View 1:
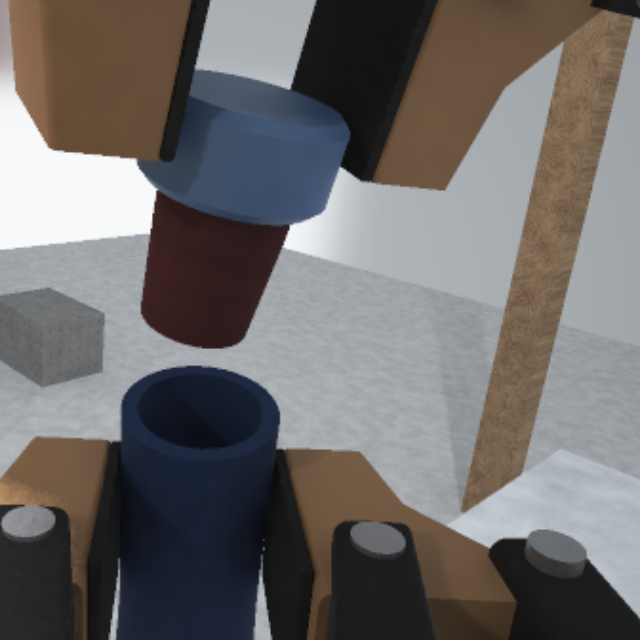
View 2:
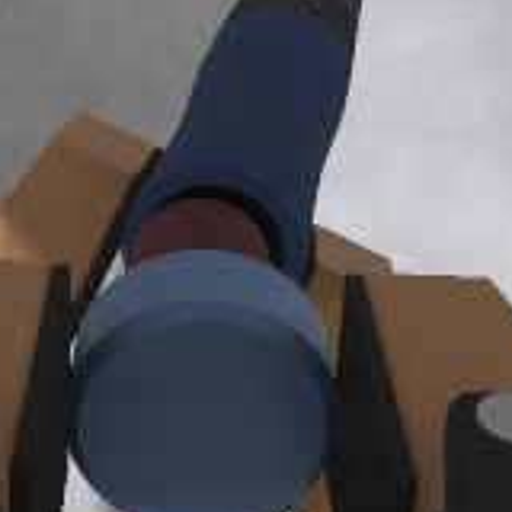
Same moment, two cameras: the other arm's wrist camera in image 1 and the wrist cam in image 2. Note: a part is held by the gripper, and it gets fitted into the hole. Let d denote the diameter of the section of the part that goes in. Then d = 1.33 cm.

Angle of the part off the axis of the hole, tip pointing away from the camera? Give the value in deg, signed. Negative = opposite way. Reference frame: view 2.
-1
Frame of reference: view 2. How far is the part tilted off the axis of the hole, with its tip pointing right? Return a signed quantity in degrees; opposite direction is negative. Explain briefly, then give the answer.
Tip at x=199, y=259
20 mm back along its center line: x=202, y=398
If it were straight, that would be at x=155, y=377
The difference has a component of 51.6 px right
At about 14.45 px/mm, that's 51.6 / 14.45 = 3.6 mm
Its tail end leans asin(3.6 / 20) = 10° that way, so its tip points left
Answer: -10
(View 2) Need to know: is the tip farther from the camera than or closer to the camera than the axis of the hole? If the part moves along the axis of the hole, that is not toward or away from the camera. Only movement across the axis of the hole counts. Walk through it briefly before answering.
View 2: tip at x=199, y=259, hole at x=212, y=253
View 1: tip at x=193, y=318, hole at x=200, y=408
Let g be the gap along the axis, d the offset away from view 2's camera, and s the offset to the right in view 2
s ≈ -0.8 mm
In view 2 it looks 0.9 mm out along the axis: 0.42 g + 0.91 d + 0.01 s = 0.9
In view 1 it looks 9.4 mm out along the axis: 0.81 g - 0.58 d + 0.08 s = 9.4
Solving: g = 9.3 mm, d = -3.3 mm
Answer: closer
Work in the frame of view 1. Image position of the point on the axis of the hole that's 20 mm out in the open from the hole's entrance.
x=211, y=236
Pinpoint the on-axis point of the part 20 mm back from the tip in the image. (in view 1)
x=243, y=134
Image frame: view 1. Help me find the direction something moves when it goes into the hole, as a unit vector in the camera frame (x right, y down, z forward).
[-0.04, 0.88, 0.48]
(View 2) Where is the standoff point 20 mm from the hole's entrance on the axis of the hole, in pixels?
x=174, y=357
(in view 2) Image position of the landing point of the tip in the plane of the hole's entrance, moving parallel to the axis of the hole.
x=215, y=219
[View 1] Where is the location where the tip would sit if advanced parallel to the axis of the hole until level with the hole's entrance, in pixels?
x=189, y=391
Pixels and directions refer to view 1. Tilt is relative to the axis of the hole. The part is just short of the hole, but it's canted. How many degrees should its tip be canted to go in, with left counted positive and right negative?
-10°
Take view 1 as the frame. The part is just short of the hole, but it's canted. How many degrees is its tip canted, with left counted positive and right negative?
+10°
